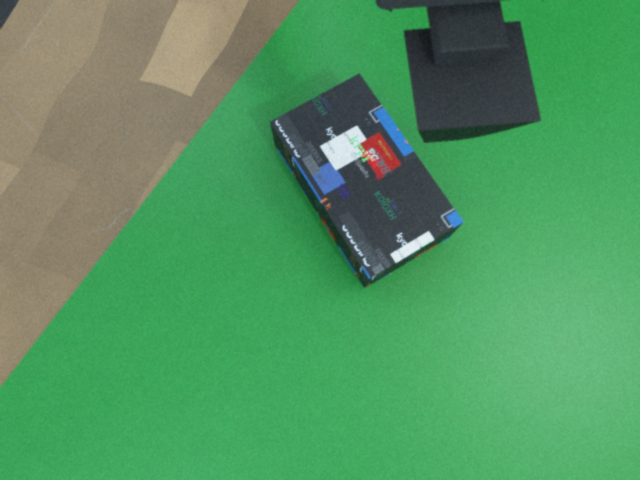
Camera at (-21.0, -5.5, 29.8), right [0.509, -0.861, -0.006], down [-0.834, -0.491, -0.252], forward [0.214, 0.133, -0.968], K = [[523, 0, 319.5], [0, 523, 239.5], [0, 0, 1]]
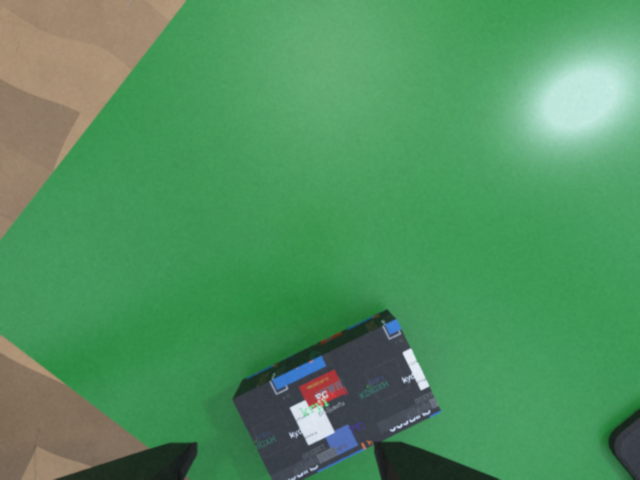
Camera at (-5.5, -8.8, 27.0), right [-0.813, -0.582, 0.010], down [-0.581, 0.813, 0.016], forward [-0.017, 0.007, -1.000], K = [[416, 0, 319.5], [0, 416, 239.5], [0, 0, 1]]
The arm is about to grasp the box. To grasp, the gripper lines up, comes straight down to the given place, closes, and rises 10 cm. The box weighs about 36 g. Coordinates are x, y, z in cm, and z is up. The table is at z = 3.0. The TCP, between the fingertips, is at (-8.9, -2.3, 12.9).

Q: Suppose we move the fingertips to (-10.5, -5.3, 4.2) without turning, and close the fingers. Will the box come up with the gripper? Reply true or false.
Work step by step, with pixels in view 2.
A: Open fingertips: (298, 338) and (407, 337)
Their height above the table: 1.2 cm
Way in: clear.
The fingers overlap it by 1.7 cm from their tips.
They meet a corner or a slope.
That's too steep for friction to hold.
Answer: false

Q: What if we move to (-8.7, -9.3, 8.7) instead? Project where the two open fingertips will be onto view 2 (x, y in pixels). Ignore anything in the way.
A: (313, 266) and (449, 266)

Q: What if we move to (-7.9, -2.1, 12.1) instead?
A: (177, 423) and (343, 422)

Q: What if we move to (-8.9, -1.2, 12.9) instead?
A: (179, 473) and (355, 472)

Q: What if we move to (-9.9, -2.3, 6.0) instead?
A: (252, 388) and (370, 388)

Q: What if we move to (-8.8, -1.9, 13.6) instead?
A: (181, 465) and (366, 464)

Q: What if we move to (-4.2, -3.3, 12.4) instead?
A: (108, 340) and (280, 339)

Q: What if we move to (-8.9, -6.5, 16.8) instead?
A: (252, 390) and (494, 390)
